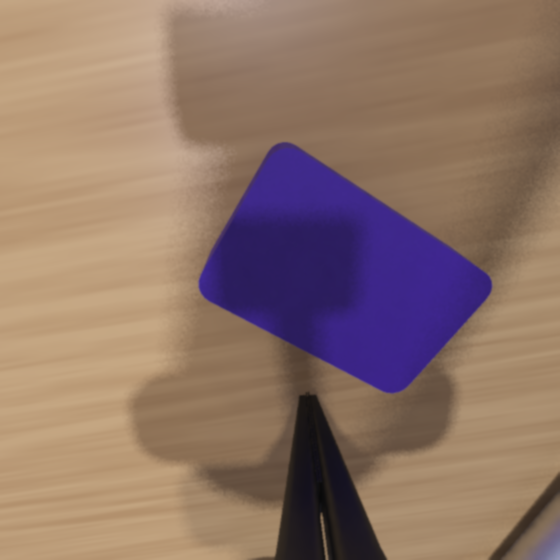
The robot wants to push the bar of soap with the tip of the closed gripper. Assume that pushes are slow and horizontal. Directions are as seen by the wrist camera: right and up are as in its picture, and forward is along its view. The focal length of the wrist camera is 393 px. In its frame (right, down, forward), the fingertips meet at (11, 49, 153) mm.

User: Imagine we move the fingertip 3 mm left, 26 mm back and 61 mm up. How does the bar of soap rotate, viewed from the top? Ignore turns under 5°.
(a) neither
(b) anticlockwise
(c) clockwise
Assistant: c

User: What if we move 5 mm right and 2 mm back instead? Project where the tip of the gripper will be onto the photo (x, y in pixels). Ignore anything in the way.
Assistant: (321, 408)

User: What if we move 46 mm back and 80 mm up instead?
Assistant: (319, 166)
